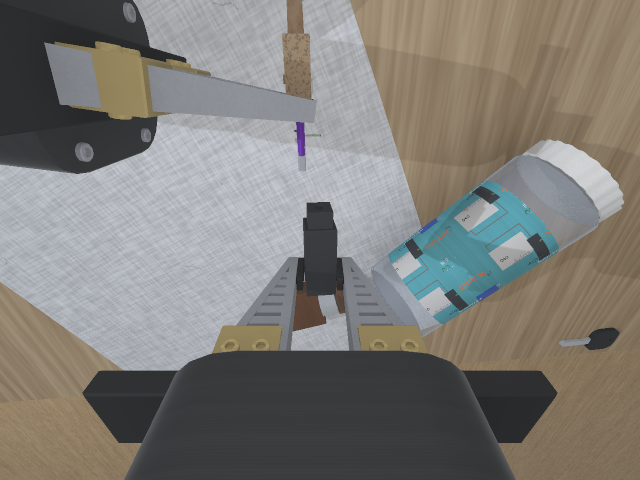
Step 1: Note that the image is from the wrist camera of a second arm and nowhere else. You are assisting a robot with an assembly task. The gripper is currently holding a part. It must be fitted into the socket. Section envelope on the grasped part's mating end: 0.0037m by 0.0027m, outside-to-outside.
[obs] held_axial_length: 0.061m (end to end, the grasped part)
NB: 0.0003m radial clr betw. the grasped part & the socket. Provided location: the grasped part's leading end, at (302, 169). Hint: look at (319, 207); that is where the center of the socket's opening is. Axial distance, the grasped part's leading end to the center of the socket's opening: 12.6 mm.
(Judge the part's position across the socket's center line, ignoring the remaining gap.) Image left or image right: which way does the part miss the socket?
Image left
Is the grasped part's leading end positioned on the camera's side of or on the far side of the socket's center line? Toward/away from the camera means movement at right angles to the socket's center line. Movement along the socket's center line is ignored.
far side
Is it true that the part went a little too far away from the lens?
Yes
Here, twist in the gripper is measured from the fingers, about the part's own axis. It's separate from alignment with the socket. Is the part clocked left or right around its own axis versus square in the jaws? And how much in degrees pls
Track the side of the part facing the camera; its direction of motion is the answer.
Unclear from this view: probably between 12 degrees left and 35 degrees right. I'd look again from closer, or from another side.
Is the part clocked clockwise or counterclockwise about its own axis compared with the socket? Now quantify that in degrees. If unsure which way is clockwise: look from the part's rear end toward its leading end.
Hard to tell from this view: somewhere between 20 degrees clockwise and 26 degrees counterclockwise. I'd look again from closer, or from another side.
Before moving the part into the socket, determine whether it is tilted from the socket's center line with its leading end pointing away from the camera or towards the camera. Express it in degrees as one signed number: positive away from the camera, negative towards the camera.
3
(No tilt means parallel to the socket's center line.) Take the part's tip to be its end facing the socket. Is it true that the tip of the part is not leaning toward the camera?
Yes
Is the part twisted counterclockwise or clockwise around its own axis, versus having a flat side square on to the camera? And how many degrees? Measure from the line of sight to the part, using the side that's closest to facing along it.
Hard to tell from this view: probably between 18 degrees clockwise and 29 degrees counterclockwise. I'd look again from closer, or from another side.
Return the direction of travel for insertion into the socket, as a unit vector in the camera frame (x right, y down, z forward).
[0.00, 0.88, 0.48]
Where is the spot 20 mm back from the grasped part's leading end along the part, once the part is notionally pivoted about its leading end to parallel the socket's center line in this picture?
(300, 108)
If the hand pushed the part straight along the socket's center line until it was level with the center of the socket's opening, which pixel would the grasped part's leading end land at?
(303, 202)
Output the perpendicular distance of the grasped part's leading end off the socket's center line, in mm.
7.6
